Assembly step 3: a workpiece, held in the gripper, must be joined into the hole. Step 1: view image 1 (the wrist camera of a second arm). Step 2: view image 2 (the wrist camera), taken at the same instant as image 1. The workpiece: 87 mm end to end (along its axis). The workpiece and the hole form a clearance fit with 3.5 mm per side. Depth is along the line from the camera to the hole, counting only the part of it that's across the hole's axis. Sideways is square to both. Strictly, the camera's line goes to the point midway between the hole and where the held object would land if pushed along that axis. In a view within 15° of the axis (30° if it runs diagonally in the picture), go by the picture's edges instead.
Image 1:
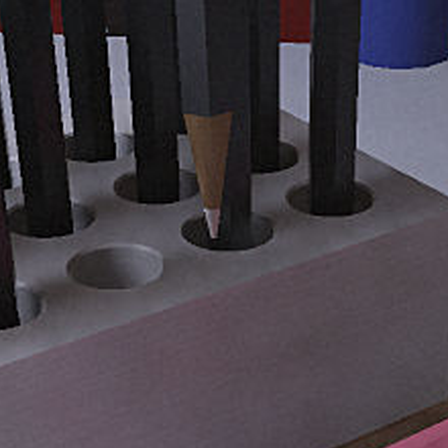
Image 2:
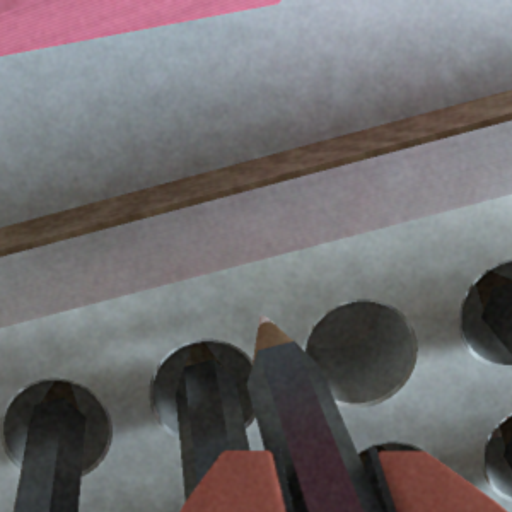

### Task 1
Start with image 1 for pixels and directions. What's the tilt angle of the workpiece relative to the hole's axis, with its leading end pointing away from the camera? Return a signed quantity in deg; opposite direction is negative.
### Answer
0

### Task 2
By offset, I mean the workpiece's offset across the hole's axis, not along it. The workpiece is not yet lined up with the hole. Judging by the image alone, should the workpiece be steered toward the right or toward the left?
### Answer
Toward the left

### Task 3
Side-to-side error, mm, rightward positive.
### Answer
17 mm

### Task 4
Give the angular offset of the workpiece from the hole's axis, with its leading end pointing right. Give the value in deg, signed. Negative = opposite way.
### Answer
1

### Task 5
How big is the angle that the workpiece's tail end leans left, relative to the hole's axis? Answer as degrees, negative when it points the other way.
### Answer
1

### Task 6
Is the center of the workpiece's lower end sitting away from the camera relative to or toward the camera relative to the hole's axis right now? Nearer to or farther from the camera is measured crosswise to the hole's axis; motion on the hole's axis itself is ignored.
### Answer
toward

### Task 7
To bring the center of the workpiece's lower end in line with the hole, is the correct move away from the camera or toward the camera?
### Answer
away

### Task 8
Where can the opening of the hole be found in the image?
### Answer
(116, 265)

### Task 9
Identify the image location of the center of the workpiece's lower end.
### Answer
(213, 237)

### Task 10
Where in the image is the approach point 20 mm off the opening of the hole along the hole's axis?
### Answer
(107, 156)

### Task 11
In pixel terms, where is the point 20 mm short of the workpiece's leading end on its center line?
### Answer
(208, 123)

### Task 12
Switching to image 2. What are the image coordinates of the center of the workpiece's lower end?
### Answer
(263, 318)

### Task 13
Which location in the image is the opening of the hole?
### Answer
(359, 354)

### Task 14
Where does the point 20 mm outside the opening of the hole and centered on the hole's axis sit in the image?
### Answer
(384, 404)

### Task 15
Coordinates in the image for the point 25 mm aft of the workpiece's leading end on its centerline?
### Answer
(285, 381)

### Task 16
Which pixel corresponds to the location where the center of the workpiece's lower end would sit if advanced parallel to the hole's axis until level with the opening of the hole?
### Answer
(258, 305)

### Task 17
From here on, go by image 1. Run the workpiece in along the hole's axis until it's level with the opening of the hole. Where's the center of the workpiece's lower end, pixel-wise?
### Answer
(214, 270)

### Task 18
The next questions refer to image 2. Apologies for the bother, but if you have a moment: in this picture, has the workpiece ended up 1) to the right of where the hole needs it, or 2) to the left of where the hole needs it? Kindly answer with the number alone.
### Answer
2

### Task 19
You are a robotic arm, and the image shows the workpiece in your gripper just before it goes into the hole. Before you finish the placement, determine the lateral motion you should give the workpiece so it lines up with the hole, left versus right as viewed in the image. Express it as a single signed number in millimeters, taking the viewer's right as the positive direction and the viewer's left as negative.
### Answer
+11 mm

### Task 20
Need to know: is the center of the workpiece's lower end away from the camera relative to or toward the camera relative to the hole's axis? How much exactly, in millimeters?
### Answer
toward, 14 mm

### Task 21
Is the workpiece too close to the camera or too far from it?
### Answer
Too close
